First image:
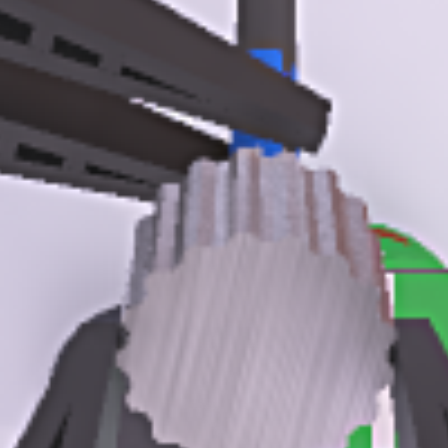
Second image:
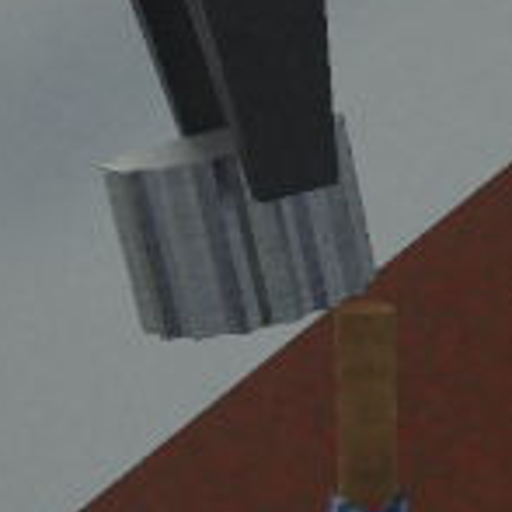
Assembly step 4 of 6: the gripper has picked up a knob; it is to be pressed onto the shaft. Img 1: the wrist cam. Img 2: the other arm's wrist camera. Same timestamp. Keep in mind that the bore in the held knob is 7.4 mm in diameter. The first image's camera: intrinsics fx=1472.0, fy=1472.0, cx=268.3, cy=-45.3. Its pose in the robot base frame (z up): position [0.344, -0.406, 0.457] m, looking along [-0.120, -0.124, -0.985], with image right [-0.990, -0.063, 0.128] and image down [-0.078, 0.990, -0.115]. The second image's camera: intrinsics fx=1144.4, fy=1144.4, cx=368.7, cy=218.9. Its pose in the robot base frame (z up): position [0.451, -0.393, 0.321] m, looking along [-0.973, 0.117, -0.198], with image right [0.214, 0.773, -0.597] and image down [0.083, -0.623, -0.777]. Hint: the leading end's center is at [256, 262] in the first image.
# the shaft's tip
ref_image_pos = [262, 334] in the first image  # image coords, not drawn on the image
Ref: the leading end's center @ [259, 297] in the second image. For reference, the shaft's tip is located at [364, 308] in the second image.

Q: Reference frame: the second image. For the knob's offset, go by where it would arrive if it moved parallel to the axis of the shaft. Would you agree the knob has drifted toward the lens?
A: Yes
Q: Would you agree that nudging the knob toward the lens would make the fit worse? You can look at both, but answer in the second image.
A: Yes
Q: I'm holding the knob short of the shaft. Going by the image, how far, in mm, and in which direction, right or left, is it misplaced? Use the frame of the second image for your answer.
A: 12.0 mm, left
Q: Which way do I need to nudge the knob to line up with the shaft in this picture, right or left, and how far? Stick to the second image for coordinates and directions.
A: Right, 12.0 mm
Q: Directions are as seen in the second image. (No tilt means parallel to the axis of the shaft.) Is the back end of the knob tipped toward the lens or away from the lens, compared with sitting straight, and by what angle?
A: Toward the lens, 2°
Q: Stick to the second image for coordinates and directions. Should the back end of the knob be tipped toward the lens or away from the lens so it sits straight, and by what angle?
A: Away from the lens, 2°
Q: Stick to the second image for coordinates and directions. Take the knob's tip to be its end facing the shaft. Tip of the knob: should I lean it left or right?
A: Left.
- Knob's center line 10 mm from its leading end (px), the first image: [256, 312]
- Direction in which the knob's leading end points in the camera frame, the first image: [-0.01, -0.31, 0.95]
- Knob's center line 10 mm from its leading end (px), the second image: [239, 211]
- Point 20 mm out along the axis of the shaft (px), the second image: [361, 138]
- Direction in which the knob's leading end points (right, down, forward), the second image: [0.20, 0.96, 0.20]
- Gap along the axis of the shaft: 2.7 mm
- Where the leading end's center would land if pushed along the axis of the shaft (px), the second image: [260, 320]
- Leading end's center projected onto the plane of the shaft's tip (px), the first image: [256, 246]
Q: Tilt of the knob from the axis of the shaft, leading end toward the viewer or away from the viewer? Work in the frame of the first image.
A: Away
